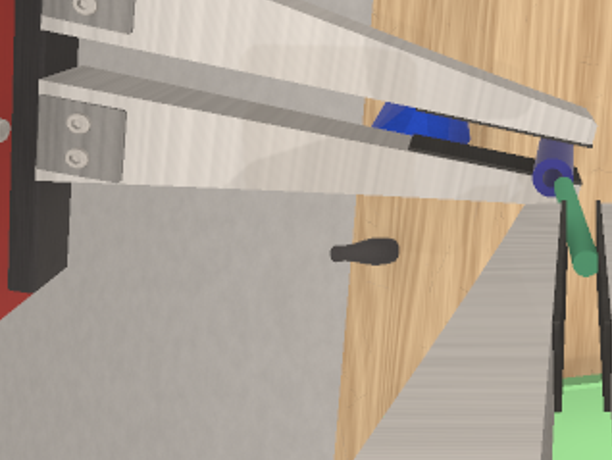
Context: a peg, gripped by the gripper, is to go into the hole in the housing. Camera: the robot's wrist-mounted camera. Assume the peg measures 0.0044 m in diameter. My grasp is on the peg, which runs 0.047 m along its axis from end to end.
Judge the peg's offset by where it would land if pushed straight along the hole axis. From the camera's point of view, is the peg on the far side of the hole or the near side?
The far side
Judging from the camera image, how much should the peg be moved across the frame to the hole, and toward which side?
2.5 mm toward the left
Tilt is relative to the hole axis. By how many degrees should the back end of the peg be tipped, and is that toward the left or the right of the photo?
5°, toward the left.
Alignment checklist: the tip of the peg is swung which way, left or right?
left
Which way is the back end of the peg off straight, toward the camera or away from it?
Toward the camera, by 4°.
